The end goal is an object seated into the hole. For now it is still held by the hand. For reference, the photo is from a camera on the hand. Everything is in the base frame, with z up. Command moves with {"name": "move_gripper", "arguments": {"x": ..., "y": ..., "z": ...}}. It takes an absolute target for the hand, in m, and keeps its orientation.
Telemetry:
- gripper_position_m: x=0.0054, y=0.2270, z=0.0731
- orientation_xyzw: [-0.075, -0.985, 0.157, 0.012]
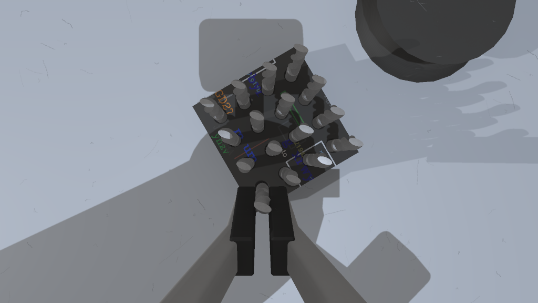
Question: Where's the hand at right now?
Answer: x=0.0054, y=0.2270, z=0.0731
